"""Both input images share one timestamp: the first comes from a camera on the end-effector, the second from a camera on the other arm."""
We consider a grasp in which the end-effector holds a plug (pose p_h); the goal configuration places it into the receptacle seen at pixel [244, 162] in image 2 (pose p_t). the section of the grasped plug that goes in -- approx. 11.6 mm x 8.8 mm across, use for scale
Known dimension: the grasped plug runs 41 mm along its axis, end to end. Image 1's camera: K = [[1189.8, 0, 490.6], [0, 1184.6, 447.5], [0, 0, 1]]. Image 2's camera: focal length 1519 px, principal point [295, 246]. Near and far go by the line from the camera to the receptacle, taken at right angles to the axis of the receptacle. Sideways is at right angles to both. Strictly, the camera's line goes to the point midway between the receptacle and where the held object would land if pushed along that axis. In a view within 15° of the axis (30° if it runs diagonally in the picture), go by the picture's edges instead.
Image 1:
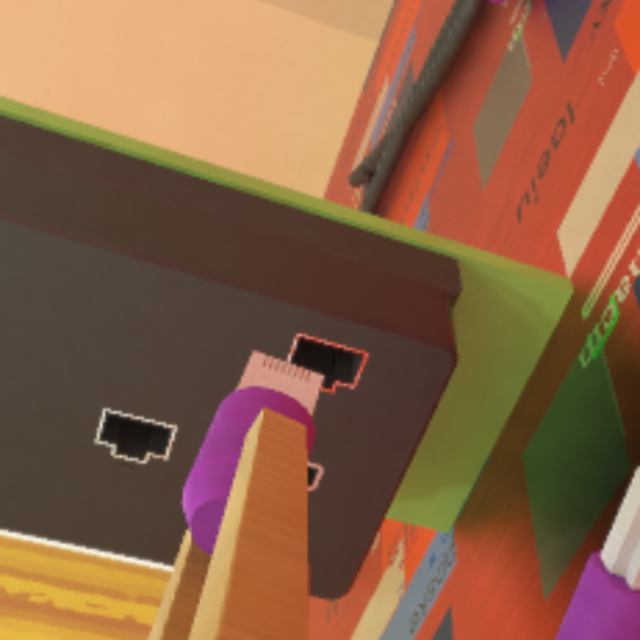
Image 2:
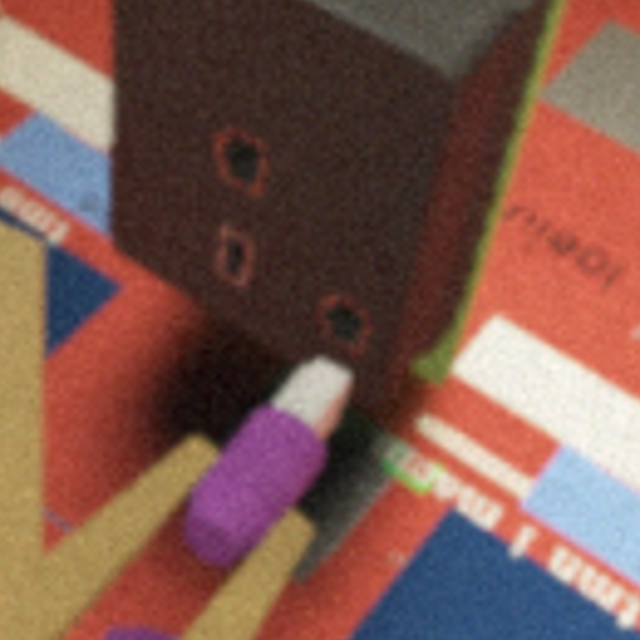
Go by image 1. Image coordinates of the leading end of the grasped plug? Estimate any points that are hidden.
[283, 379]

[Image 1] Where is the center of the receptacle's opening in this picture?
[136, 434]

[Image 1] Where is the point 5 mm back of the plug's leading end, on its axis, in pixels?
[277, 394]

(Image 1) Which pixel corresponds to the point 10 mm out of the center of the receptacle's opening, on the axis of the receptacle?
[128, 468]

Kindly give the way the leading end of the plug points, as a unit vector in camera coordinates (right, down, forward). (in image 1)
[0.02, -0.53, 0.85]

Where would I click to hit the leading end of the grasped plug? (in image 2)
[329, 387]

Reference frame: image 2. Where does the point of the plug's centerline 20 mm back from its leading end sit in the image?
[274, 457]

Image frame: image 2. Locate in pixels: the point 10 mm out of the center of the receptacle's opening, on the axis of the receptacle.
[212, 193]

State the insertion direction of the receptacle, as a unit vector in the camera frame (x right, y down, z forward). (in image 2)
[0.56, -0.60, 0.57]

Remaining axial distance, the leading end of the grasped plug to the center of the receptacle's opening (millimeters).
20.4 mm

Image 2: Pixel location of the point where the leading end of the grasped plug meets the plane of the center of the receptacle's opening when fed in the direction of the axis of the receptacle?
[388, 316]

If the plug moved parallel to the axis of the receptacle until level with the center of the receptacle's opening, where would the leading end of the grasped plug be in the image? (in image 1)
[288, 311]

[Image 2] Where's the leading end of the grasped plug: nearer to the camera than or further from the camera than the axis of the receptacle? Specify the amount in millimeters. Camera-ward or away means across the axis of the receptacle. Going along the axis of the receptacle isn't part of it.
5.0 mm further

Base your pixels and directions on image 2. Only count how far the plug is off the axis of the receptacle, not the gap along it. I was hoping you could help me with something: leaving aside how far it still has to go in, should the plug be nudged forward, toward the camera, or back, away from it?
forward

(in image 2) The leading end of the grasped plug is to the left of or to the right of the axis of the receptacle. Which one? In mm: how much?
39.1 mm right

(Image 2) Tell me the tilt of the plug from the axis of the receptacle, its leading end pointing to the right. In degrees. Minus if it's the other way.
-1

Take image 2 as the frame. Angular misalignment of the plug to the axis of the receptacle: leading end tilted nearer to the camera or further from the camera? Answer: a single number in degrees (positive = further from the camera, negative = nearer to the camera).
10

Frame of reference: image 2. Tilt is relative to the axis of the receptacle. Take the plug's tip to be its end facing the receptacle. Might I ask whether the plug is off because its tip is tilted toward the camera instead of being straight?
No
